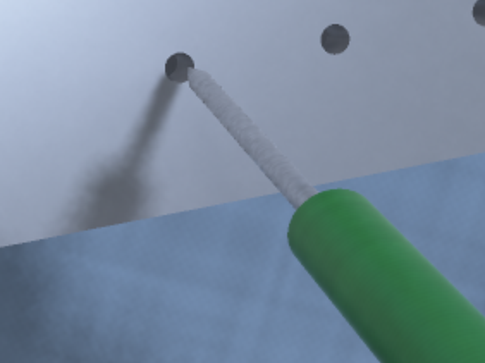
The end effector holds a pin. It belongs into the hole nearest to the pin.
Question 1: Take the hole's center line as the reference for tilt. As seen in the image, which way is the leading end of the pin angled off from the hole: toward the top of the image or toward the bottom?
top
